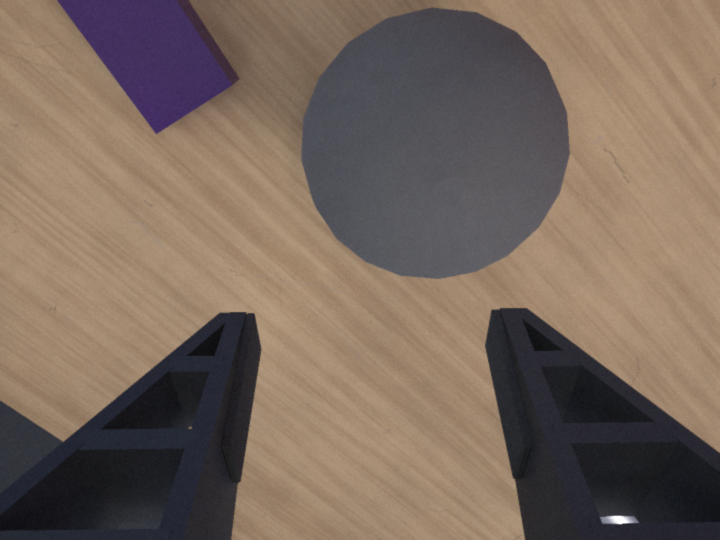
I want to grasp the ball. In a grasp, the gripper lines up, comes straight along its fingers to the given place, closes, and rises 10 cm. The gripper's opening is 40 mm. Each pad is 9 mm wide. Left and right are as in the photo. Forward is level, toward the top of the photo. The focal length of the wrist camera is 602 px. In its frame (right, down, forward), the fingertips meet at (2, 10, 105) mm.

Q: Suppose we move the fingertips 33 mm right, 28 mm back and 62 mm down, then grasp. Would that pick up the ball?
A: No

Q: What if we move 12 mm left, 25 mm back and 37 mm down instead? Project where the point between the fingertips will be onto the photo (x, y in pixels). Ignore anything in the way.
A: (319, 333)

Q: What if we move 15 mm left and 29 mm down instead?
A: (300, 258)
